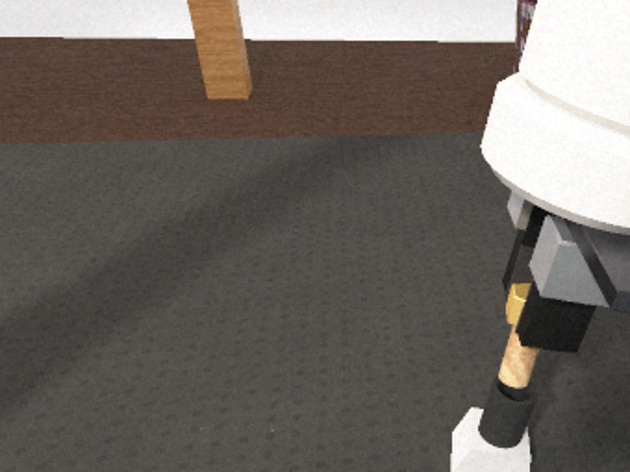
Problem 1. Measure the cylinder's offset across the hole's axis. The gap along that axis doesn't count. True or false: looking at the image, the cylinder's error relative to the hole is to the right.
False
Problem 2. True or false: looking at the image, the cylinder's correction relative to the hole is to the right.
True
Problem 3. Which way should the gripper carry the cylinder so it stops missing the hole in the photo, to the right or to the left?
It should carry it to the right.
